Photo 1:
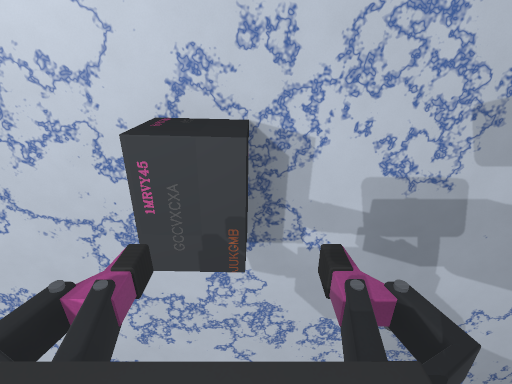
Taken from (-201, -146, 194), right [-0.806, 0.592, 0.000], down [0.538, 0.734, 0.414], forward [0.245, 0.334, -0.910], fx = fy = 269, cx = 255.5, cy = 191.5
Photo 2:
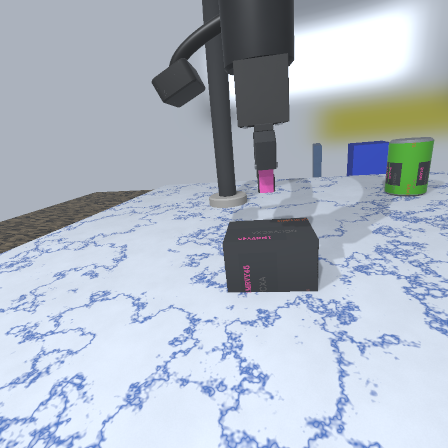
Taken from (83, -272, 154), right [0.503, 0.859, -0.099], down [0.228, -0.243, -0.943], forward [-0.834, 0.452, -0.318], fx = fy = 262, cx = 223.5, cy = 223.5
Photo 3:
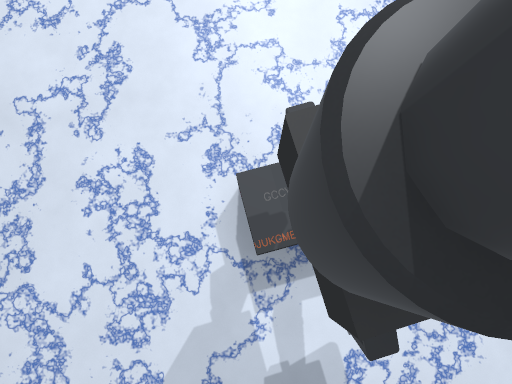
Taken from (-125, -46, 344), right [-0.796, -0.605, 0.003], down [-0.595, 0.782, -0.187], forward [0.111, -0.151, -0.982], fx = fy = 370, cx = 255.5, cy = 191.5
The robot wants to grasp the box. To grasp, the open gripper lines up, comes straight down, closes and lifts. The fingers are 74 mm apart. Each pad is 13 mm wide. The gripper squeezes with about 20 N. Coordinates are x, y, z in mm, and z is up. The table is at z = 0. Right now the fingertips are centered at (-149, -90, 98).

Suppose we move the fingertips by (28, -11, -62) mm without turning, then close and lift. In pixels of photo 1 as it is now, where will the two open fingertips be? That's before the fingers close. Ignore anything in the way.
(142, 208) and (253, 208)

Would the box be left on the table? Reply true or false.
false

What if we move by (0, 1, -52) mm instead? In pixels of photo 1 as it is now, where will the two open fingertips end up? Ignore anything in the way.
(182, 205) and (301, 205)

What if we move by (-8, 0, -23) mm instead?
(178, 222) and (323, 222)
